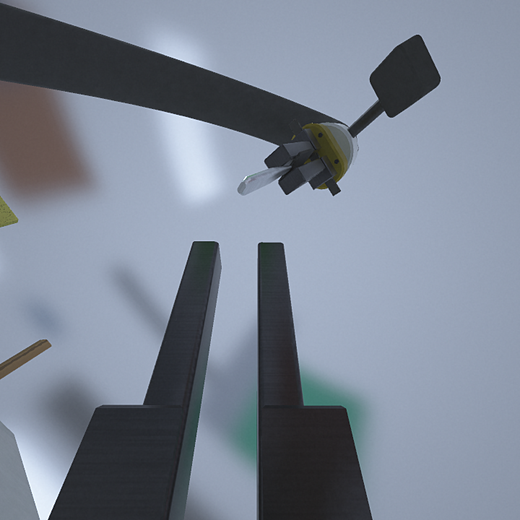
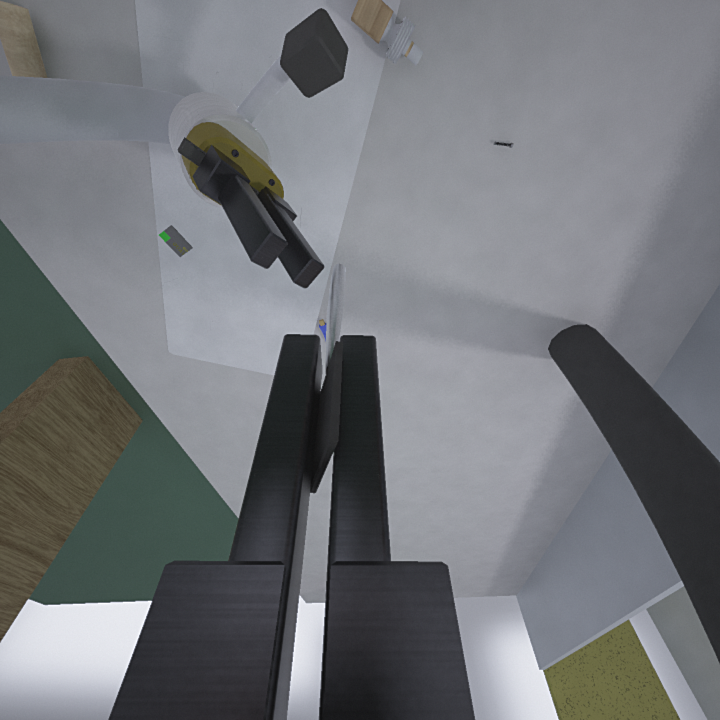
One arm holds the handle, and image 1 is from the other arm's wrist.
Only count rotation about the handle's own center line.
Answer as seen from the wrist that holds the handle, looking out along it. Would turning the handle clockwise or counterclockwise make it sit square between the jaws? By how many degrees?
14° counterclockwise
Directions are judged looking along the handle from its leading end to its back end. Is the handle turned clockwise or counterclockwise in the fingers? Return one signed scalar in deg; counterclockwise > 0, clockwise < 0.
14
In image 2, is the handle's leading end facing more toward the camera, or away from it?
away
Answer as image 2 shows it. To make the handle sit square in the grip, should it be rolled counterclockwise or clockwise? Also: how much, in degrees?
14° counterclockwise
